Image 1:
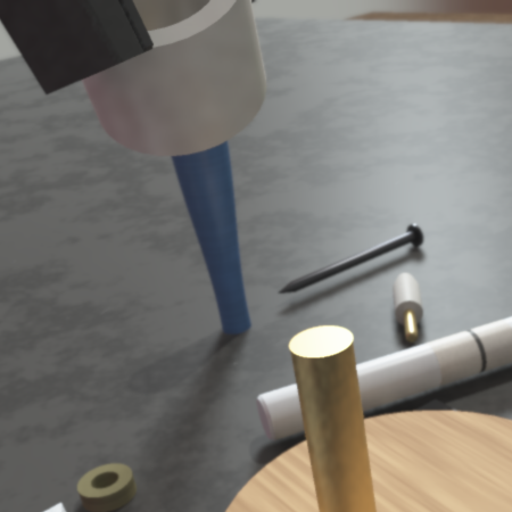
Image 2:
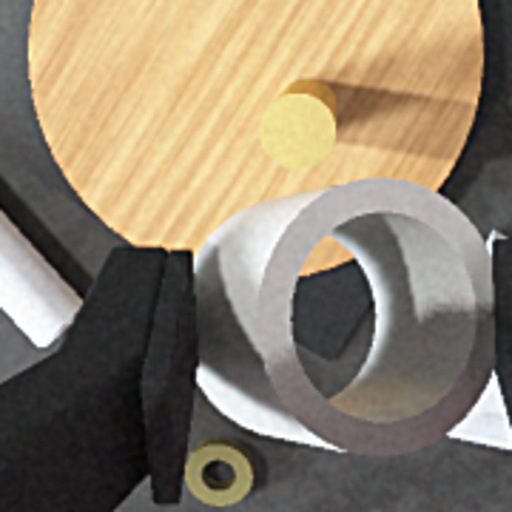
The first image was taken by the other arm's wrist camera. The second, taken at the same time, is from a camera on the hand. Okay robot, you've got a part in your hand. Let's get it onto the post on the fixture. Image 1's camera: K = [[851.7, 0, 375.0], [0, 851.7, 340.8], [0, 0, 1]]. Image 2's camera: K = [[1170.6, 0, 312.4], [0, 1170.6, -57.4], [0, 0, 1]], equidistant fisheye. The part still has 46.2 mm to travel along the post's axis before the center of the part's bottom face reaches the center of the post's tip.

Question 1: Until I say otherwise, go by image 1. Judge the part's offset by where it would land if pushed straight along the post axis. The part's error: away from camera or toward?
Away from the camera.
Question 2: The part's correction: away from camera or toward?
Toward the camera.
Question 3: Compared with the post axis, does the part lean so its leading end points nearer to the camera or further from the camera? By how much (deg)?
31° further
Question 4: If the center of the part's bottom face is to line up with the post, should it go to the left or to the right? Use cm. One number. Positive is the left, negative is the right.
-1.58
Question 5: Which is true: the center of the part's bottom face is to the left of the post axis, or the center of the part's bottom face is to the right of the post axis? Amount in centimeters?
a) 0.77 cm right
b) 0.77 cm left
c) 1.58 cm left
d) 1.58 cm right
c
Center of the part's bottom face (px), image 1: (181, 93)
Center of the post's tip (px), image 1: (321, 341)
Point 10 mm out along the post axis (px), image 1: (313, 292)
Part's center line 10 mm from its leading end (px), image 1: (166, 43)
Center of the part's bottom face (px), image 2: (295, 317)
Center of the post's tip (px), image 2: (297, 131)
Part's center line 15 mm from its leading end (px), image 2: (358, 317)
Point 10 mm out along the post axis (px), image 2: (294, 137)
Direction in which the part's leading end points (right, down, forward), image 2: [-0.44, 0.28, 0.85]
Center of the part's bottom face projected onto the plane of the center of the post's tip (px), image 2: (307, 243)
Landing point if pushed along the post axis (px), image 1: (234, 339)
